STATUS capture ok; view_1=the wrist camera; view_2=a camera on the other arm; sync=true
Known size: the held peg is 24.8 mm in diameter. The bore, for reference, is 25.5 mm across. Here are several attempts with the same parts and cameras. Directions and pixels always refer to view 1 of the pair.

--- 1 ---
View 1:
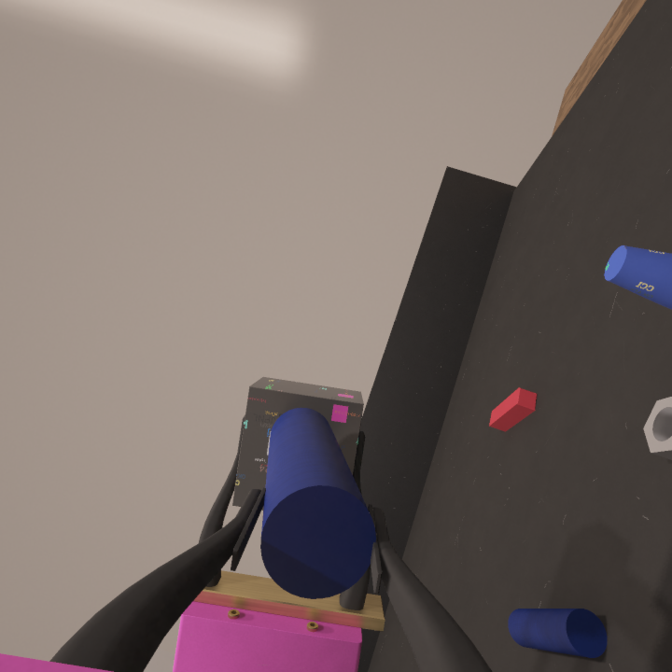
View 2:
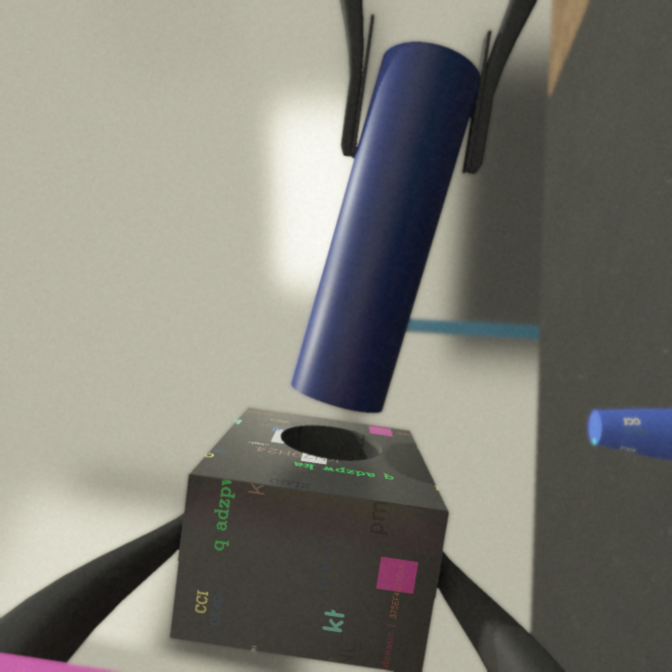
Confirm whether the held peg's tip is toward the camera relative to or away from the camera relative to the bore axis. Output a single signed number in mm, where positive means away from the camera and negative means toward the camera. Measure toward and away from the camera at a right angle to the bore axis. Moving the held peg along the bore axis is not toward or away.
-5

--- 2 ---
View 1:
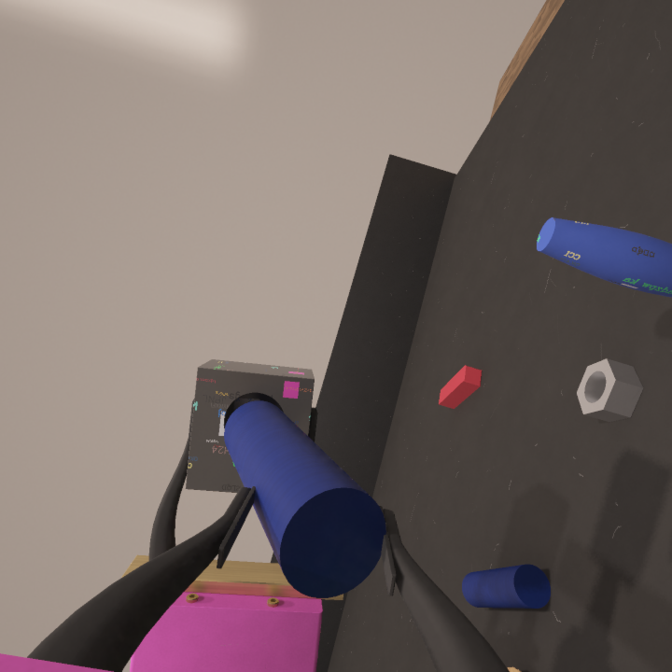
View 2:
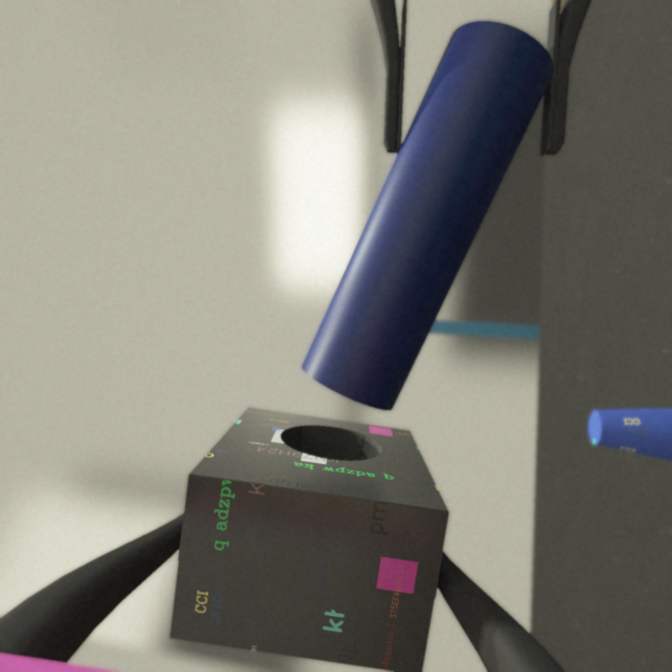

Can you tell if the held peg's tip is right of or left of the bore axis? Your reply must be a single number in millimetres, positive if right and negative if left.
+2

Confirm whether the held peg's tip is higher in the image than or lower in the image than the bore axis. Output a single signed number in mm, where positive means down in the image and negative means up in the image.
0

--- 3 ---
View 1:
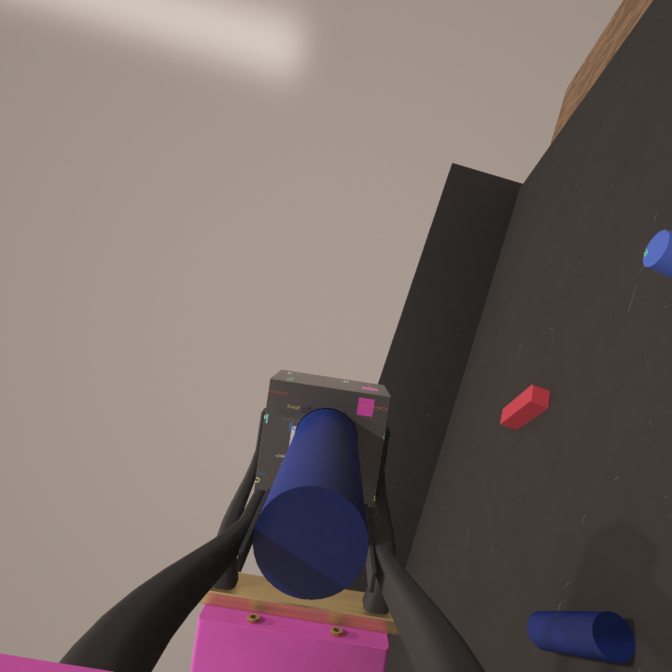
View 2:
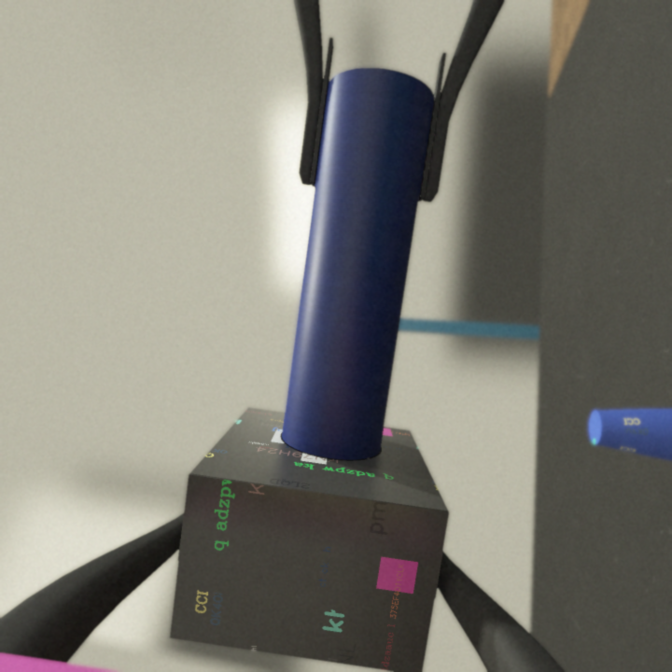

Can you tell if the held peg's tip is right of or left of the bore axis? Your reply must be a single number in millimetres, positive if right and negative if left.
0

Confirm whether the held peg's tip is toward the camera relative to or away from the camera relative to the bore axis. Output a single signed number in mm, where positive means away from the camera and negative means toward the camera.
0
